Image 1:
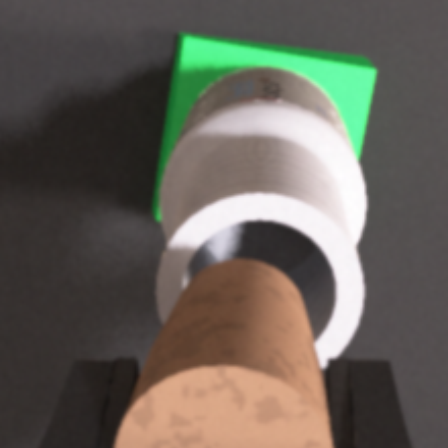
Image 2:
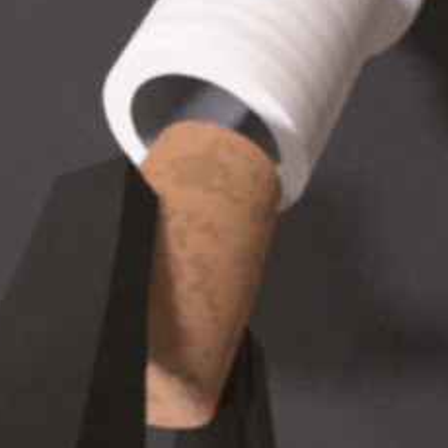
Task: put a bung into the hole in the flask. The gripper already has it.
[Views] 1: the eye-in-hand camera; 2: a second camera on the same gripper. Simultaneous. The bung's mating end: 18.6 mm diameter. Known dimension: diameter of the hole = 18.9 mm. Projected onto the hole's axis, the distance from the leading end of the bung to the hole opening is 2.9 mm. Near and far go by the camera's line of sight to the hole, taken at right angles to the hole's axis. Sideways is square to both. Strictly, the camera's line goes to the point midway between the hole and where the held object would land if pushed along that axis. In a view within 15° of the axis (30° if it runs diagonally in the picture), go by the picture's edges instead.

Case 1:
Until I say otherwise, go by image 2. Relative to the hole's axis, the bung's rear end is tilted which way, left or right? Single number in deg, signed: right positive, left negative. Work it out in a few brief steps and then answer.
Tip at (218, 173)
20 mm back along its center line: (153, 311)
If it were straight, that would be at (146, 309)
The difference has a component of 8.0 px right
At about 9.69 px/mm, that's 8.0 / 9.69 = 0.8 mm
Its rear end leans asin(0.8 / 20) = 2° that way, so its tip points left
Answer: 2
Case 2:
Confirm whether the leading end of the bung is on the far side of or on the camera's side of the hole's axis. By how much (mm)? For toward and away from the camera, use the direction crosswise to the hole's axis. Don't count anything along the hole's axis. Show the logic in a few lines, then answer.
Image 2: tip at (218, 173), hole at (205, 141)
Image 1: tip at (240, 319), hole at (259, 293)
Let g be the gap along the axis, d the offset away from image 2's camera, and s the offset to the right in image 2
s ≈ 3.0 mm
In image 2 it looks 2.3 mm out along the axis: 0.79 g + 0.62 d - 0.01 s = 2.3
In image 1 it looks 3.1 mm out along the axis: 0.39 g - 0.64 d + 0.66 s = 3.1
Solving: g = 2.9 mm, d = 0.0 mm
Answer: 0.0 mm
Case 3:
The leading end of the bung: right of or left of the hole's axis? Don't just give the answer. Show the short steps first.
Tip at (218, 173), hole at (205, 141)
Gap along the axis ≈ 2.9 mm
Pushed straight in, it lands at (228, 155)
Its miss has a component of 26.9 px right
Scale that way ≈ 8.83 px/mm
Offset = 26.9 / 8.83 = 3.0 mm
Answer: Right
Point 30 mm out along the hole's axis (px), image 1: (255, 426)
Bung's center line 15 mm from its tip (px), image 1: (233, 385)
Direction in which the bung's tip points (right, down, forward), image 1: [0.02, -0.24, 0.97]
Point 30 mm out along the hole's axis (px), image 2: (90, 349)
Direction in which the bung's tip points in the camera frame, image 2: [0.30, -0.85, 0.44]
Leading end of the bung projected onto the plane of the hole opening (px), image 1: (241, 309)
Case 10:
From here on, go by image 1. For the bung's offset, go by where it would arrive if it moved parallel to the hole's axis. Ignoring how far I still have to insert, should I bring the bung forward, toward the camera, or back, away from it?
I should bring it forward.
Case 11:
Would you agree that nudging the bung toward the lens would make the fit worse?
No
